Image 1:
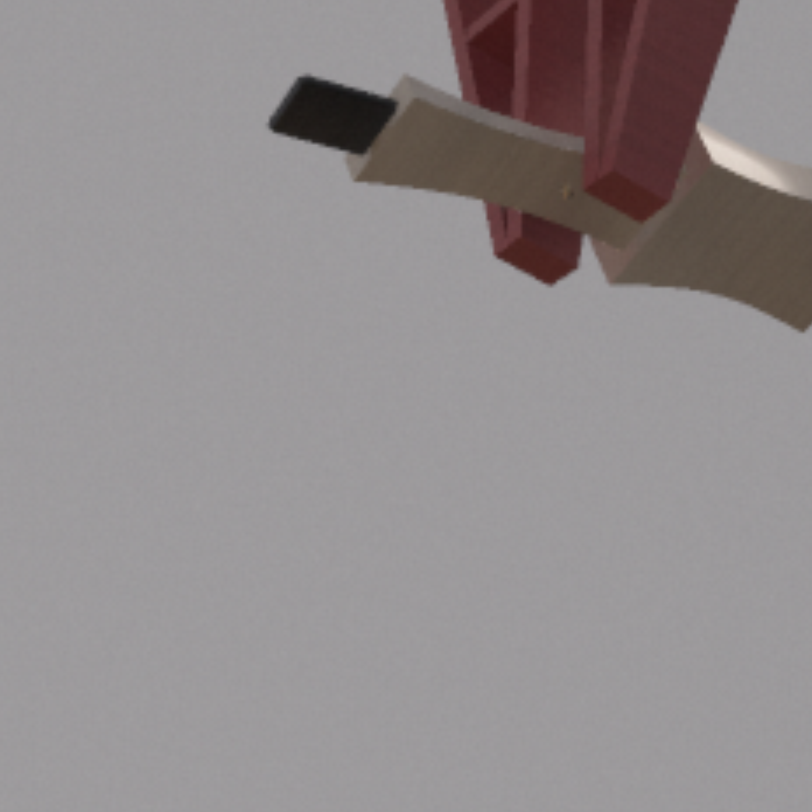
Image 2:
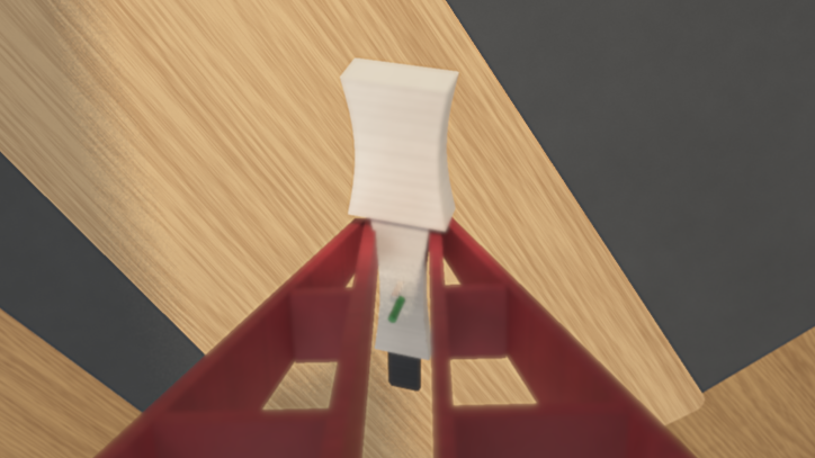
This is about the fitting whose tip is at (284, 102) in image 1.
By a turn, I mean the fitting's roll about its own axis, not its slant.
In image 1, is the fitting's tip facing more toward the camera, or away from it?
toward
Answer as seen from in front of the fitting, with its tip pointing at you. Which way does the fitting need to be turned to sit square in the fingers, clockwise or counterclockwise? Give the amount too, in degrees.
clockwise, 17 degrees
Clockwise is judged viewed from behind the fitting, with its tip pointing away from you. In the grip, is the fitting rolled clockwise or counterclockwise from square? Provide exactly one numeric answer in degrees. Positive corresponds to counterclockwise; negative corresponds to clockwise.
-17
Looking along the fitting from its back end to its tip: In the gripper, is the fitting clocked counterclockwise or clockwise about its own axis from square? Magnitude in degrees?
clockwise, 17 degrees
